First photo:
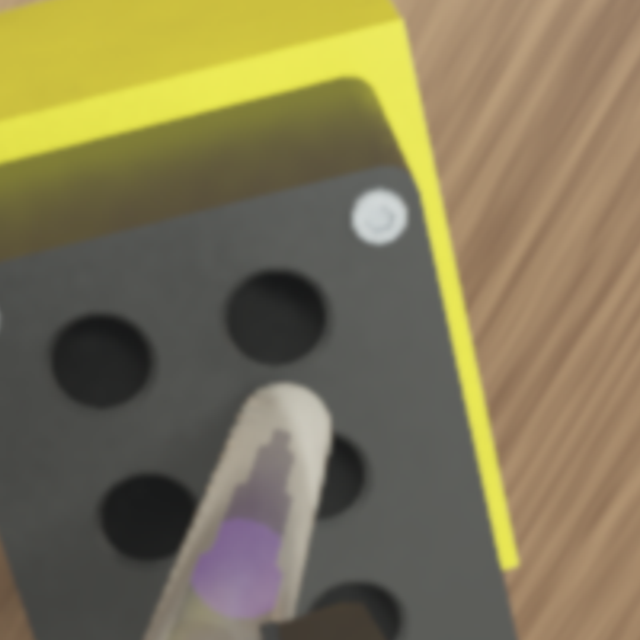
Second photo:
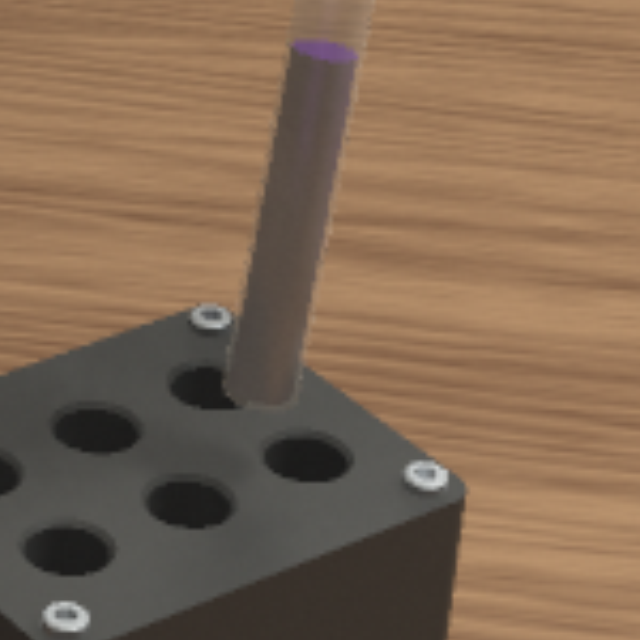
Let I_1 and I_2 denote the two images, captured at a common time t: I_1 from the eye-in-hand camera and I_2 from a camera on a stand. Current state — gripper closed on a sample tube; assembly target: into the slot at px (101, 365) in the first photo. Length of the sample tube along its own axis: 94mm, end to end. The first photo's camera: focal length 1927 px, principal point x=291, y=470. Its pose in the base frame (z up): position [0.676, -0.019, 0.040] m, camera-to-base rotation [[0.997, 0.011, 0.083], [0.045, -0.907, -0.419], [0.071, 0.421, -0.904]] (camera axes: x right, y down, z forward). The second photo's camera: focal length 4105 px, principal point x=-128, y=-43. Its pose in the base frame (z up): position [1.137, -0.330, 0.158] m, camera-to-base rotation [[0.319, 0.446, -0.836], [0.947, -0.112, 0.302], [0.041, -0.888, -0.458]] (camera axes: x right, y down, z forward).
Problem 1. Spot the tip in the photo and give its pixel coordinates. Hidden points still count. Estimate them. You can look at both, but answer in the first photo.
x=284, y=428
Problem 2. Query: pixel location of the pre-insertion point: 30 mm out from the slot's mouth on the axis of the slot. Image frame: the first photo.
x=95, y=471
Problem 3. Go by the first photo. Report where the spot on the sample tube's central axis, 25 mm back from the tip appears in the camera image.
x=266, y=486
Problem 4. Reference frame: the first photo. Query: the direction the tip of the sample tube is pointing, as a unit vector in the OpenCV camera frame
[0.07, -0.26, 0.96]
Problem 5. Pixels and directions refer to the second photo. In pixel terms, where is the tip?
x=258, y=397
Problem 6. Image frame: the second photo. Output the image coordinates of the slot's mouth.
x=212, y=384
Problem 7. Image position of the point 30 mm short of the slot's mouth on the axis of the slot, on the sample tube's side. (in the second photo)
x=228, y=210
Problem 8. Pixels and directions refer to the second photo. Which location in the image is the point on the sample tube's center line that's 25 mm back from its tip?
x=289, y=234
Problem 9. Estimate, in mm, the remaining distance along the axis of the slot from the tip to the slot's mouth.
11.7 mm
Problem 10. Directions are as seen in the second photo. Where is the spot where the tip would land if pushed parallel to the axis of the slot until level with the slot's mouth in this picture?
x=251, y=466
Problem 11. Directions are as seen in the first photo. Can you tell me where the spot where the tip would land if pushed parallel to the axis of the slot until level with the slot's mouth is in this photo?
x=277, y=389
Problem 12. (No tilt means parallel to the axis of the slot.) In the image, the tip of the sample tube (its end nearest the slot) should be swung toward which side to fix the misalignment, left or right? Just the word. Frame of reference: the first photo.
left
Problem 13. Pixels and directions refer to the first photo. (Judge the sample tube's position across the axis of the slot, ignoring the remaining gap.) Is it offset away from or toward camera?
Away
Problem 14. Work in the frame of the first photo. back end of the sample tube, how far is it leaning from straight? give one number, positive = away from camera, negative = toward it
-10.2°
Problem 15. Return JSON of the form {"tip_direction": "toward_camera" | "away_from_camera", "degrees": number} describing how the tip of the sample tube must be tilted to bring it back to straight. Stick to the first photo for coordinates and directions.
{"tip_direction": "toward_camera", "degrees": 10.2}
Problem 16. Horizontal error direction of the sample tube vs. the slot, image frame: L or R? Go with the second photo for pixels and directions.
R
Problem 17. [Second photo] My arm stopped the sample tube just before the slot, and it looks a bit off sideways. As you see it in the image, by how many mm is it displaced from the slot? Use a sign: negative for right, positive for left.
-6.9 mm
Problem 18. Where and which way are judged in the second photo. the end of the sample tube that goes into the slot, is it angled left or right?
left
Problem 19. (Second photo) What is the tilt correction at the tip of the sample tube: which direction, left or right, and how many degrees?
Right, 4.7°
